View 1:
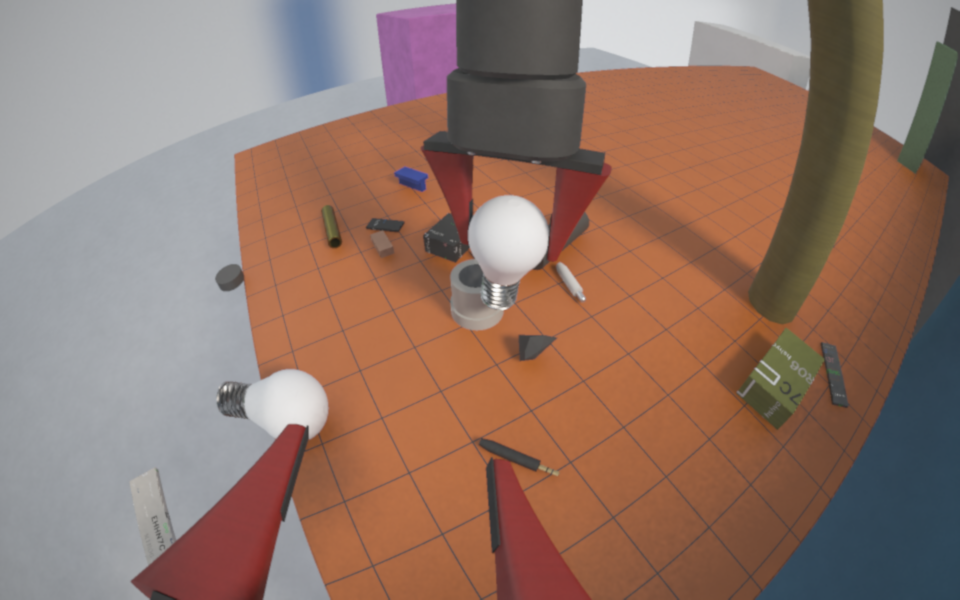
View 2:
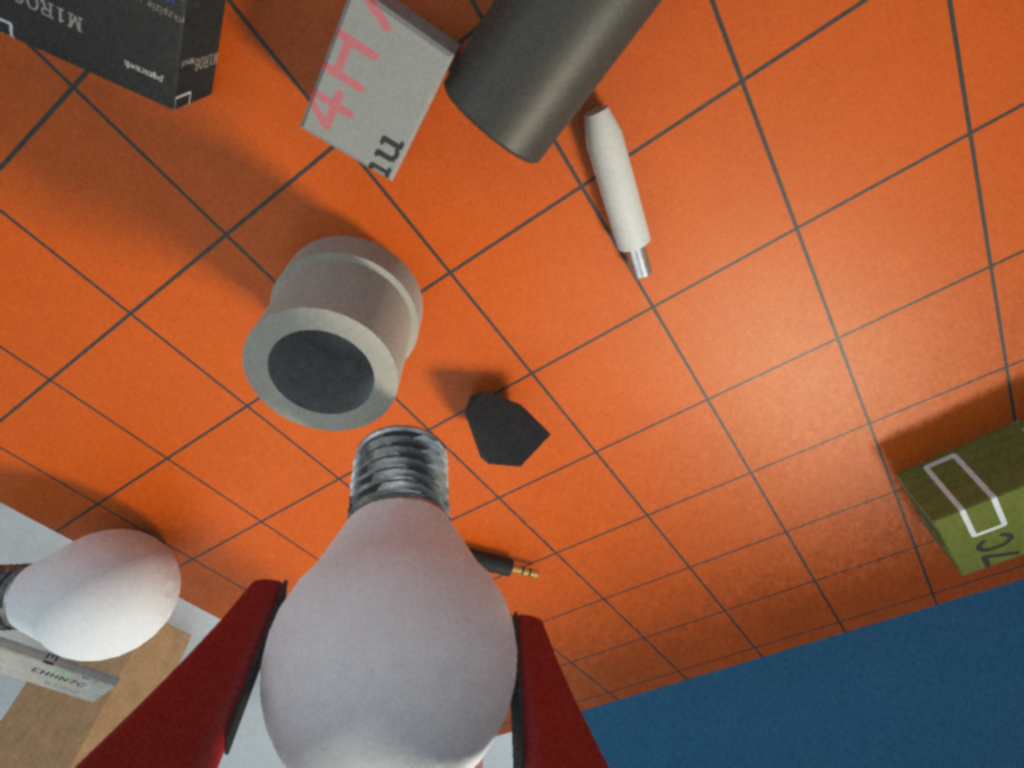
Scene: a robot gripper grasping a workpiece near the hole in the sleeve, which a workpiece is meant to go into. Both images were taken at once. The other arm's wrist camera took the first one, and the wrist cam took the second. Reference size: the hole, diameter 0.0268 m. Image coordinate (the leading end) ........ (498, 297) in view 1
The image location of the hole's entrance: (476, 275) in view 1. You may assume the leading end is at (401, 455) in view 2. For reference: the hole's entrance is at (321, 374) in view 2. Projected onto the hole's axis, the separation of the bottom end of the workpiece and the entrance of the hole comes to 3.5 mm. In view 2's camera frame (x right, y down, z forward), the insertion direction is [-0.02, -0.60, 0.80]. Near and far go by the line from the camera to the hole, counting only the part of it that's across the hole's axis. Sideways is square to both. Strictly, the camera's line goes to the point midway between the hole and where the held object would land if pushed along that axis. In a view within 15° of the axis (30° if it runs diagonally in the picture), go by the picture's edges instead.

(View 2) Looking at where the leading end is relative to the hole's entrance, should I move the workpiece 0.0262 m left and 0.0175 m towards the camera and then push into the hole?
No. Swing the workpiece's back end 7 degrees left, pivoting on its leading end. Then make that move, and guide it straight in.
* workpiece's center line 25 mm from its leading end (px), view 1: (502, 272)
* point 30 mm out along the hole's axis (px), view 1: (474, 244)
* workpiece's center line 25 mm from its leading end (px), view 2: (399, 529)
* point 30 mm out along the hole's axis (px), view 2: (285, 456)
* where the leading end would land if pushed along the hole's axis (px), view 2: (403, 447)
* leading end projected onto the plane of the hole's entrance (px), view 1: (498, 300)
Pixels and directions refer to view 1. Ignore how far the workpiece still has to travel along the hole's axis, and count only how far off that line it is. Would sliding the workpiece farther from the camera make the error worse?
No
